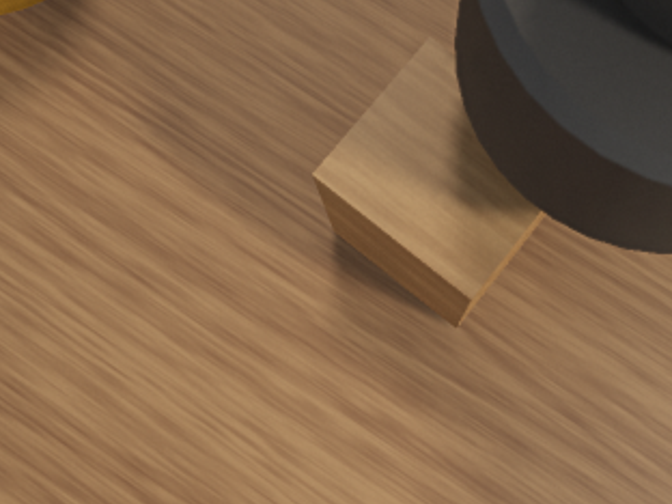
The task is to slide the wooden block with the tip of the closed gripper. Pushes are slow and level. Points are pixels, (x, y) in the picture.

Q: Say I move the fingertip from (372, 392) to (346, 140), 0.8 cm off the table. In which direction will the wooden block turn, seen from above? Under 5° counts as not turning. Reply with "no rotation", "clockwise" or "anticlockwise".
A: clockwise

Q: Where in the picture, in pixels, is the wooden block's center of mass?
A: (444, 197)

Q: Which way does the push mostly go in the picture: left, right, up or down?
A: up
